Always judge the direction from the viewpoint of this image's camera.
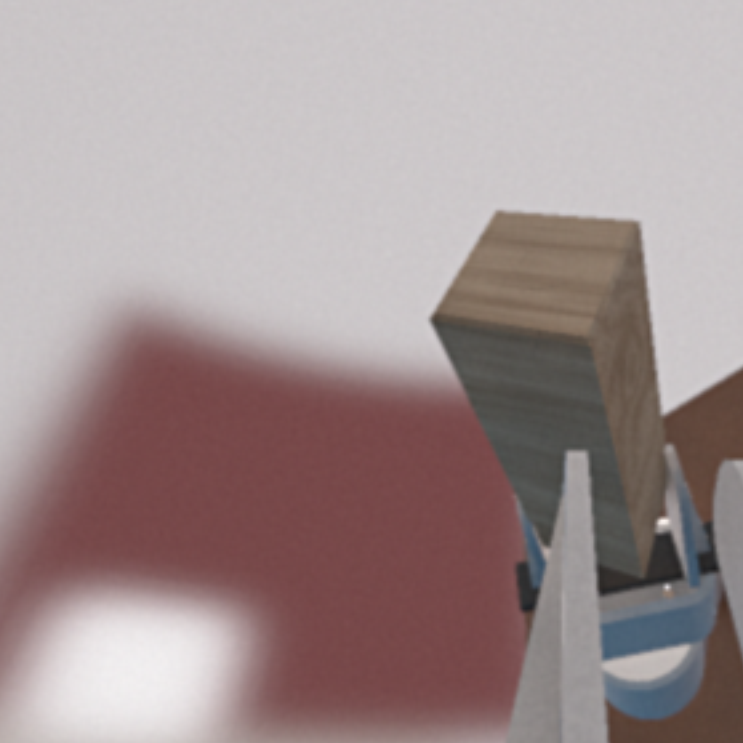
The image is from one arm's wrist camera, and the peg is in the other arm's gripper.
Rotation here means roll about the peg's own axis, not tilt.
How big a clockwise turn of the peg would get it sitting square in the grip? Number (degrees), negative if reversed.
-29
